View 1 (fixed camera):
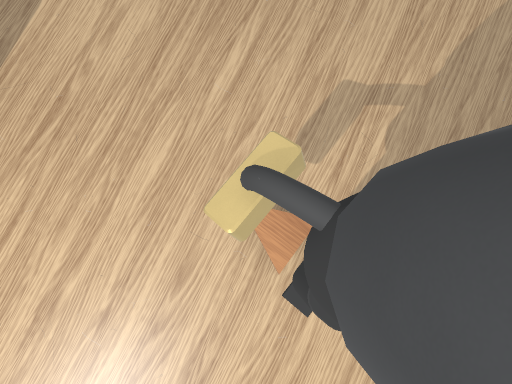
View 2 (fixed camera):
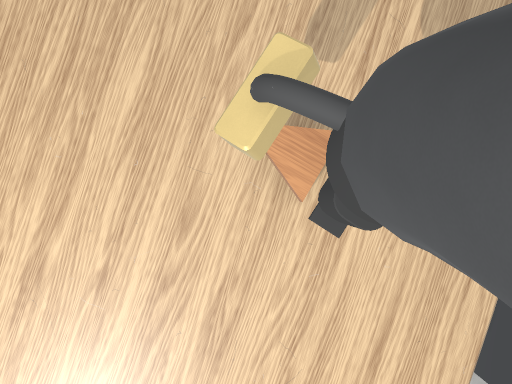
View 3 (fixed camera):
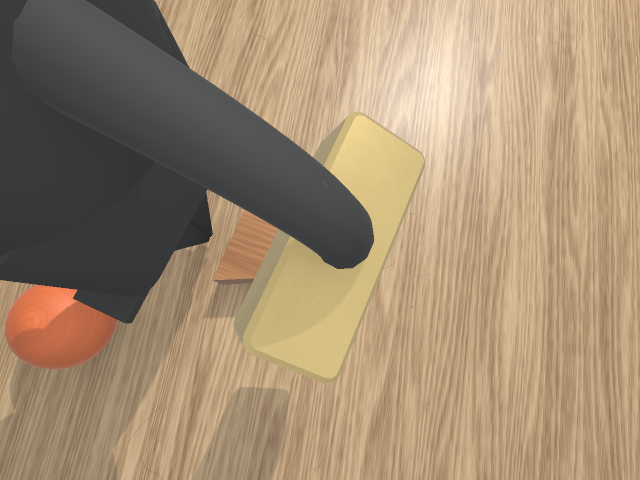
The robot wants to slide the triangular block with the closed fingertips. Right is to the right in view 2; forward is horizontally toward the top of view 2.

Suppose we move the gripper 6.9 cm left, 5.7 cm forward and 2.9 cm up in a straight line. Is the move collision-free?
No
